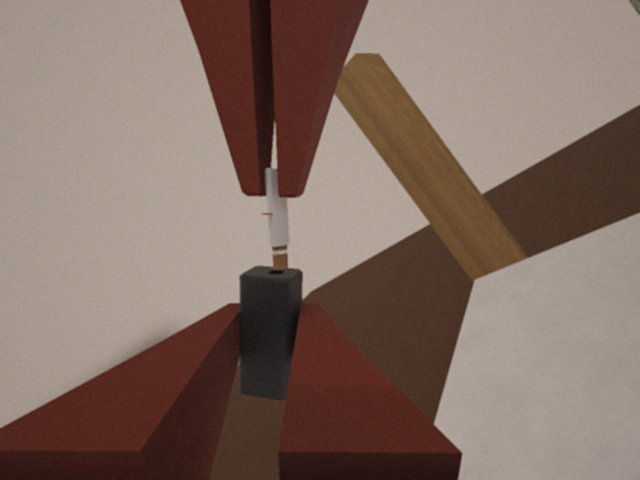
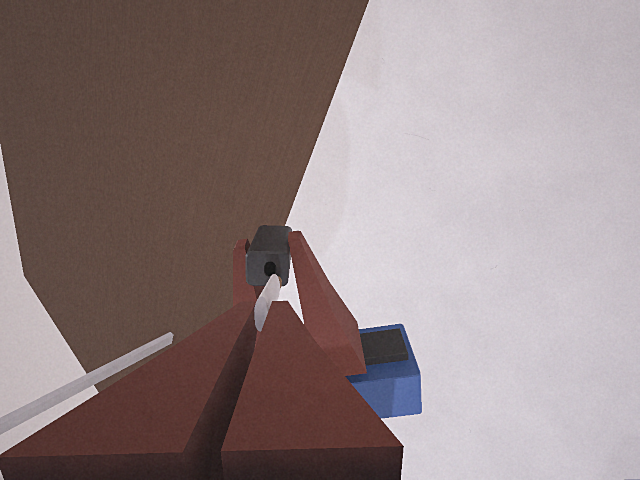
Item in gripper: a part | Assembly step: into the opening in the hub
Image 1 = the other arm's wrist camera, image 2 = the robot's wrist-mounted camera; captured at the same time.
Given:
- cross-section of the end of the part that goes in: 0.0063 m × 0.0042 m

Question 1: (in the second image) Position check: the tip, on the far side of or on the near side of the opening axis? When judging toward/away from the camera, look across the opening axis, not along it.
far side

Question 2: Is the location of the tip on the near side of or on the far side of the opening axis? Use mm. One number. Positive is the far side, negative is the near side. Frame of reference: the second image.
4

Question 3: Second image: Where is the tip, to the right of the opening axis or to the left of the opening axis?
right

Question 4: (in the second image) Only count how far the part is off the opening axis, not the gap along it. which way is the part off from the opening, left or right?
right

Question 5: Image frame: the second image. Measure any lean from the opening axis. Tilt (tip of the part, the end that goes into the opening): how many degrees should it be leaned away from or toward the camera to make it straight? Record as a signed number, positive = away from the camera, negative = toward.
-3°

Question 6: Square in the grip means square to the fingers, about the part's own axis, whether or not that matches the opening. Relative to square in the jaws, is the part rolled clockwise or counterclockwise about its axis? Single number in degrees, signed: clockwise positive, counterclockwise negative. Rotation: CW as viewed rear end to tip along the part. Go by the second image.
5

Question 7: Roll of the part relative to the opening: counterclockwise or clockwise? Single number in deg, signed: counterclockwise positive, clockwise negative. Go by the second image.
-2

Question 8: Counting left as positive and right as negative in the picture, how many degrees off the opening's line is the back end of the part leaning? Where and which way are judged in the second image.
6°

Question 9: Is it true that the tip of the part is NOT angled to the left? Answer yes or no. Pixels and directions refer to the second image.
yes
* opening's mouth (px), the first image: [276, 271]
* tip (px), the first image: [280, 268]
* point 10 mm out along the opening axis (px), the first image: [276, 242]
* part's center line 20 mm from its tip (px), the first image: [277, 206]
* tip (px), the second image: [277, 282]
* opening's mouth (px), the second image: [270, 269]
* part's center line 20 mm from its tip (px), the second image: [267, 301]
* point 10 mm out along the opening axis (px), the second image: [267, 278]
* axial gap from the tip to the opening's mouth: 3 mm
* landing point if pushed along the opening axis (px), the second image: [277, 280]
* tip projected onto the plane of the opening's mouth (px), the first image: [280, 276]

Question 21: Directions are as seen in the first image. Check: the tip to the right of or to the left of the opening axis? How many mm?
1 mm right
